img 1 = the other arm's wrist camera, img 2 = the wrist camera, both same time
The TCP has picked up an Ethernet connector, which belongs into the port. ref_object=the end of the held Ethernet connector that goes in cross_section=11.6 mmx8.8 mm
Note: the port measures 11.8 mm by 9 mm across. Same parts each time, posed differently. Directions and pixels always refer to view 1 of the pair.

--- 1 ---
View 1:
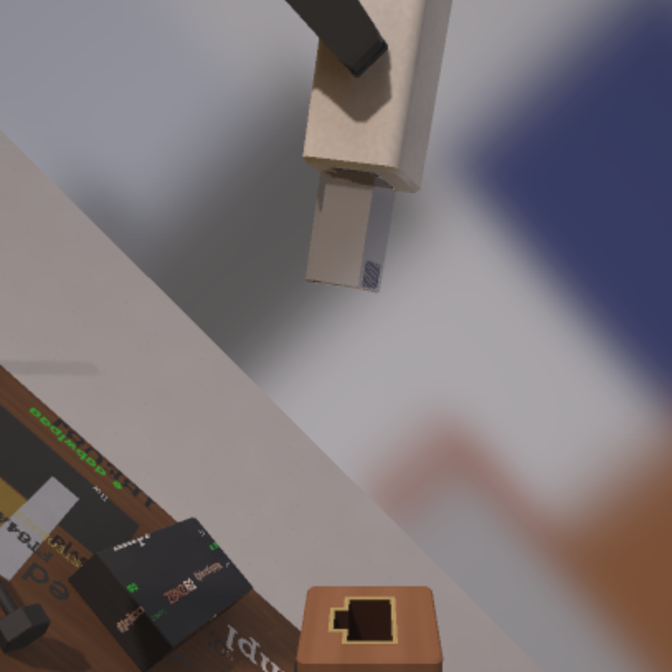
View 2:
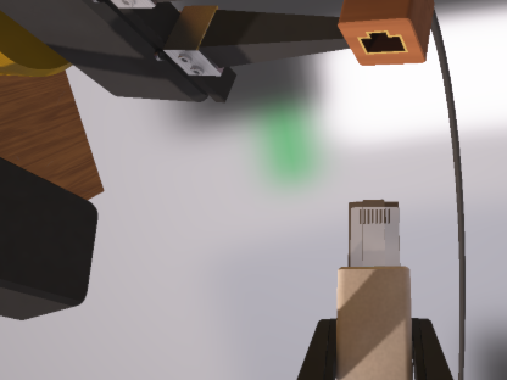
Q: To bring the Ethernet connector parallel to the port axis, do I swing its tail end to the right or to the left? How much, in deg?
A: left, 9°

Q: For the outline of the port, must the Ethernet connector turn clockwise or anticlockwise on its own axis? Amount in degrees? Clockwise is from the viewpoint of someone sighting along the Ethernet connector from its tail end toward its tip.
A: anticlockwise, 16°

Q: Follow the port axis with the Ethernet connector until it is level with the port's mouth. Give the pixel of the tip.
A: [350, 596]

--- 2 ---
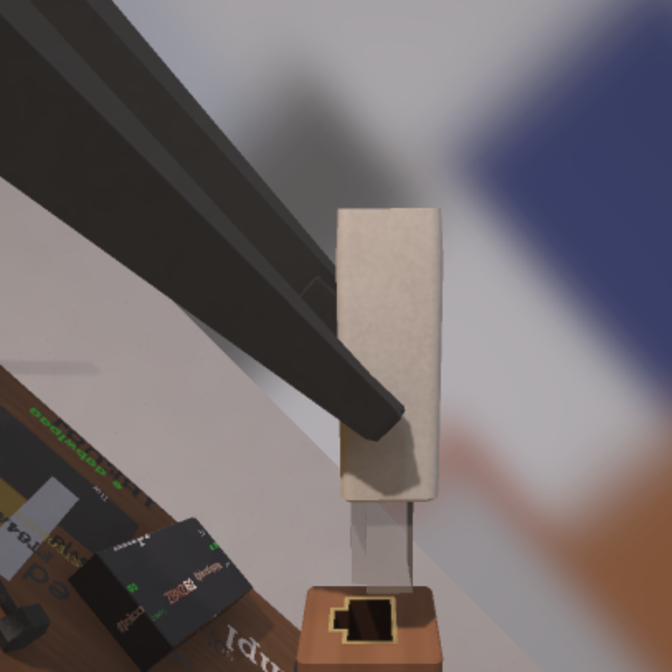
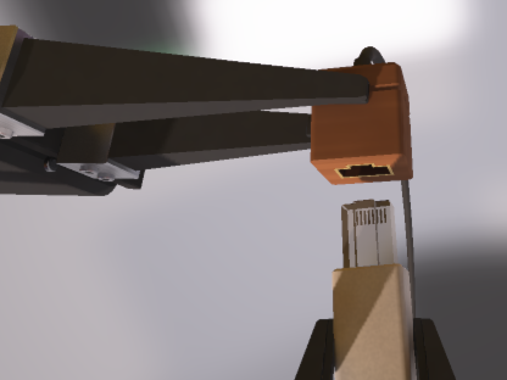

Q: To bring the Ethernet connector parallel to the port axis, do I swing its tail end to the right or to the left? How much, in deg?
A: right, 1°

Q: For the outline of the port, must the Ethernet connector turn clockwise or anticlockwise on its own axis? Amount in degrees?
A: clockwise, 1°

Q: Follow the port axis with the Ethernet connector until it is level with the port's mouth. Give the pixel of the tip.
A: [387, 619]

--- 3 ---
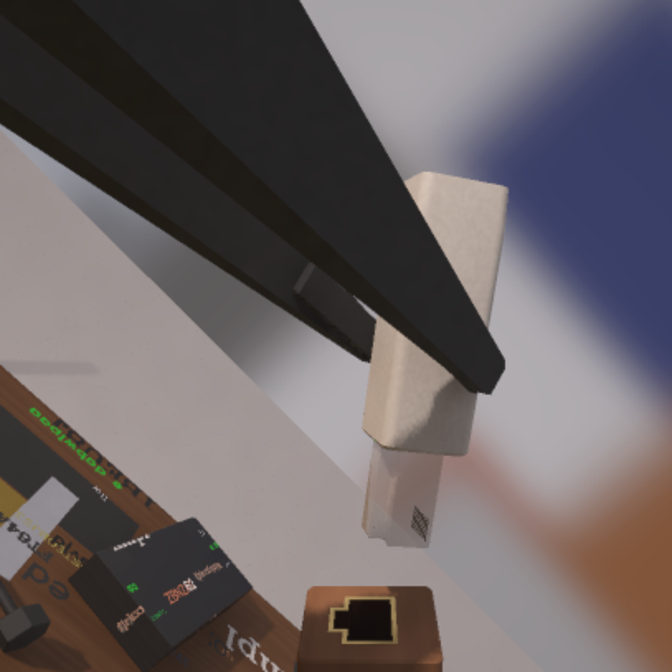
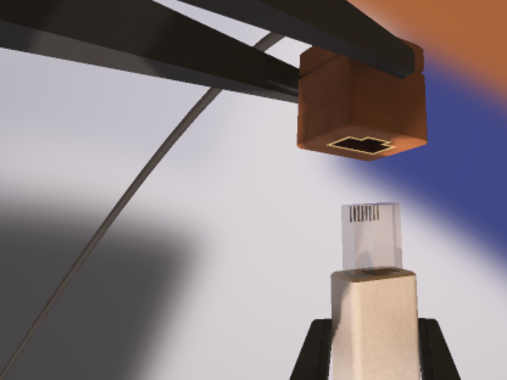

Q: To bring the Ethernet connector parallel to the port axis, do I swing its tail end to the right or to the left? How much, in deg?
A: left, 8°

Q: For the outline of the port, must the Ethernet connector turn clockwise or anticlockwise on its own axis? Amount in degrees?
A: clockwise, 12°

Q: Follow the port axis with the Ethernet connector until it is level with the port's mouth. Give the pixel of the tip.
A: [397, 599]

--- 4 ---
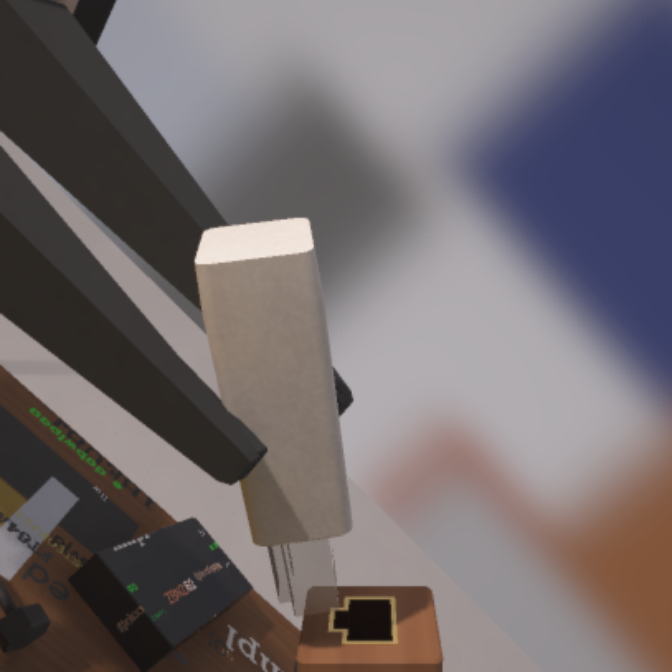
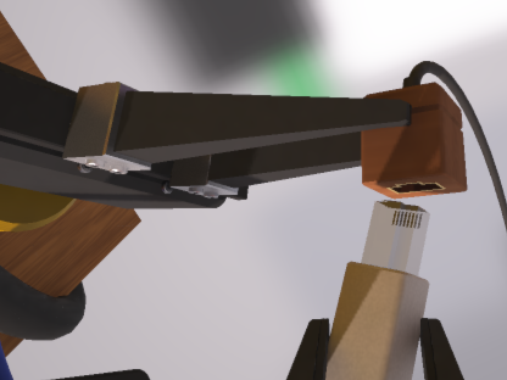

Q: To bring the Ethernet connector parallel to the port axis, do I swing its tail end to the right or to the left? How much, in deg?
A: right, 6°

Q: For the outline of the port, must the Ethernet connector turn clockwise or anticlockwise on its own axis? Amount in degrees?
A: clockwise, 6°

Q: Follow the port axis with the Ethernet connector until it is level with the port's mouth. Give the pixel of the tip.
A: [316, 622]

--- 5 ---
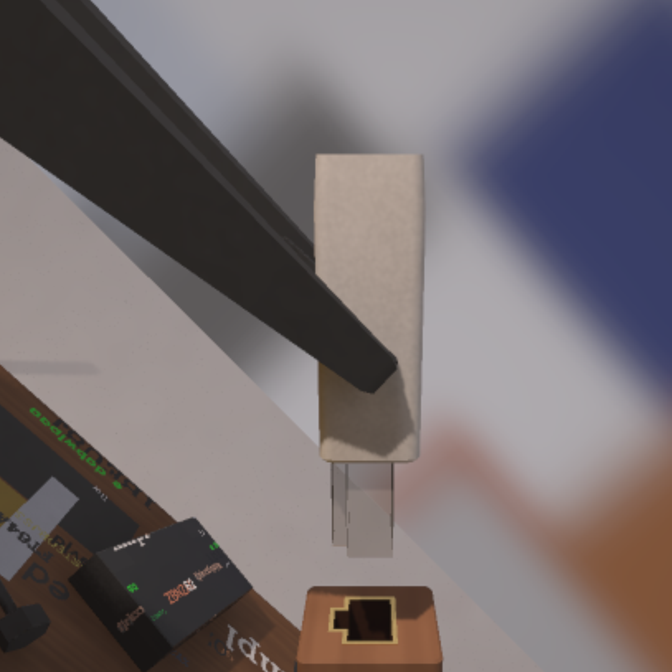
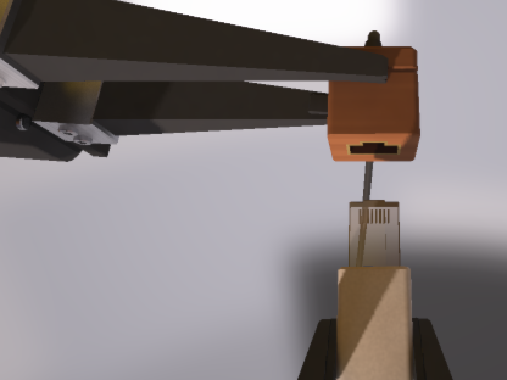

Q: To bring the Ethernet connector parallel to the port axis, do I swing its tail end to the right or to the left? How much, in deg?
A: 0°

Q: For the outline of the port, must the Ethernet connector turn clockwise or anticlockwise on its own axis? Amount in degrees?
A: 0°

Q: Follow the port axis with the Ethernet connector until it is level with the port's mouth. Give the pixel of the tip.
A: [369, 619]

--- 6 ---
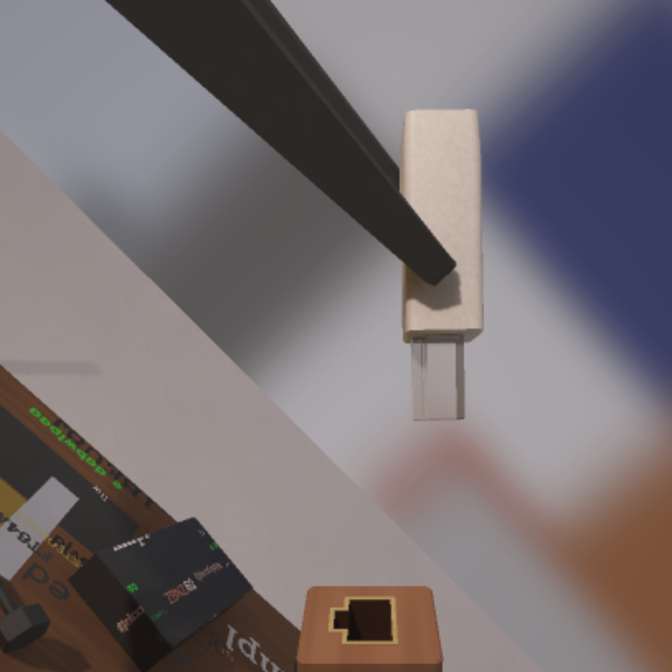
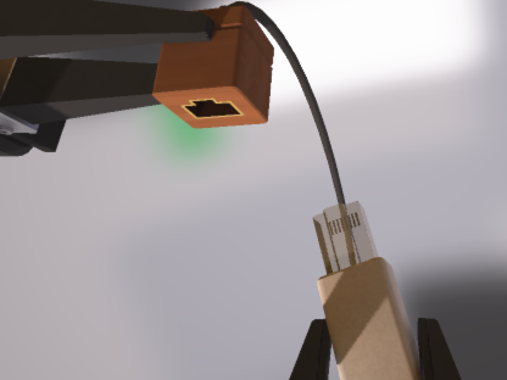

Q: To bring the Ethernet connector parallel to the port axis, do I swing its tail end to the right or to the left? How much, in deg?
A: right, 2°

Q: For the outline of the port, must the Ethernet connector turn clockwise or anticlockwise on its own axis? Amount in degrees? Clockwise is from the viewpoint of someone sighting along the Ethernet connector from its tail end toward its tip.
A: clockwise, 1°

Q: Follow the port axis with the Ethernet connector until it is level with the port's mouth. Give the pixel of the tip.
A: [438, 536]
